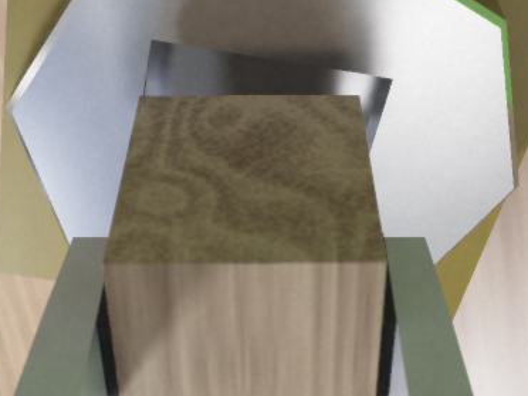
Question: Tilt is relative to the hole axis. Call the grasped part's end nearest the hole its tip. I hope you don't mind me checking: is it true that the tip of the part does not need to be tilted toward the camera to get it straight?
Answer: No

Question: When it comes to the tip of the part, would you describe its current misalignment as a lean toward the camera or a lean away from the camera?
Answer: Away

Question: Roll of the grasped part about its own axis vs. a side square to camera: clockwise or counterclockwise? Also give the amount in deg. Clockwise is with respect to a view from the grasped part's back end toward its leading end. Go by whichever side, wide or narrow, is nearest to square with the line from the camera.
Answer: counterclockwise, 2 degrees

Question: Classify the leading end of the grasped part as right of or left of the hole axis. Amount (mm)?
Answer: 0.0 mm

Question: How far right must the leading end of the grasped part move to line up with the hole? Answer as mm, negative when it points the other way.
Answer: 0.0

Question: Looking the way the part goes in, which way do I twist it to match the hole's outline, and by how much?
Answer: Clockwise, 11°

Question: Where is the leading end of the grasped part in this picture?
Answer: [251, 182]

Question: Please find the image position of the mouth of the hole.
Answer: [251, 154]

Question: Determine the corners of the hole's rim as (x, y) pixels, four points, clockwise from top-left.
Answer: [150, 39], [393, 78], [338, 253], [124, 222]

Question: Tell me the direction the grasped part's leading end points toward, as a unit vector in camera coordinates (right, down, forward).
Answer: [-0.01, -0.49, 0.87]

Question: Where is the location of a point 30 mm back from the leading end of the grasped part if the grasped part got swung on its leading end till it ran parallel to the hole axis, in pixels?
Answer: [246, 322]
